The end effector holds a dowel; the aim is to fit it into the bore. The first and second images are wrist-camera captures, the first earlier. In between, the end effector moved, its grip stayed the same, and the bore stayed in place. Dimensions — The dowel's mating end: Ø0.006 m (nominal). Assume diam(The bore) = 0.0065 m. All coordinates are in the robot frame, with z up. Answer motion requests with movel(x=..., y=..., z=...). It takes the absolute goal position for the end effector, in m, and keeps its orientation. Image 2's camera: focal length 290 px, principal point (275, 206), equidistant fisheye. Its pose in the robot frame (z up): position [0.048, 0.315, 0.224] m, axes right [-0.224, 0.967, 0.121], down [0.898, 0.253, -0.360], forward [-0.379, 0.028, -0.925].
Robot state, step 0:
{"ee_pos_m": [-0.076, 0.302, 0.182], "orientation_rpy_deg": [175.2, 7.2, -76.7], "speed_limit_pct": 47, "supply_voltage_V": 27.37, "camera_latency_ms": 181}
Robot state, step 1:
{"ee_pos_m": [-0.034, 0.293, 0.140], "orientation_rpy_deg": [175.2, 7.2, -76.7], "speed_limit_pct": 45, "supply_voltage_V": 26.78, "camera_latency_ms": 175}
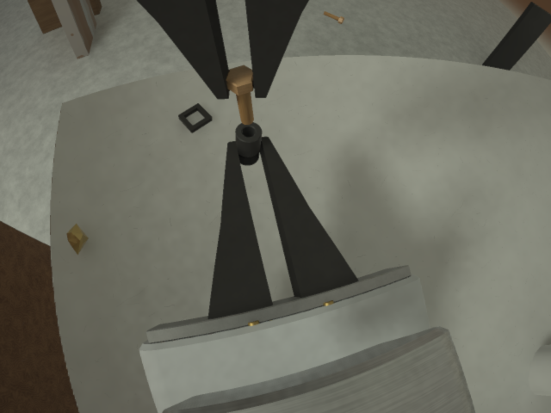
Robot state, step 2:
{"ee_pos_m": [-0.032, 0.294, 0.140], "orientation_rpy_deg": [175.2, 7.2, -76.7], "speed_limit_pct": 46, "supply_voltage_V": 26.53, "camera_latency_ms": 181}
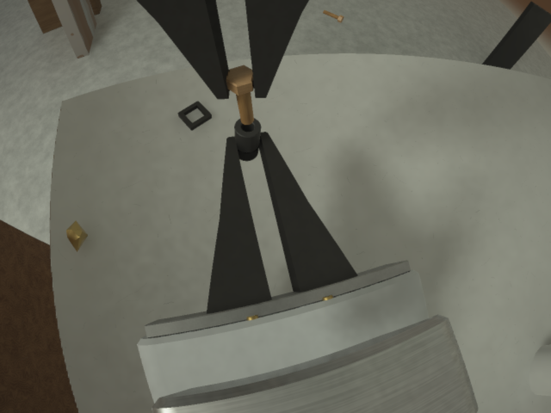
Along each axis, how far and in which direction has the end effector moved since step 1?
[0.002, 0.001, 0.000]
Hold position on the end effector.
movel(x=-0.032, y=0.294, z=0.140)
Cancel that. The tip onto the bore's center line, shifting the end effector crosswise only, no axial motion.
movel(x=-0.035, y=0.294, z=0.140)
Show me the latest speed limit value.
46%
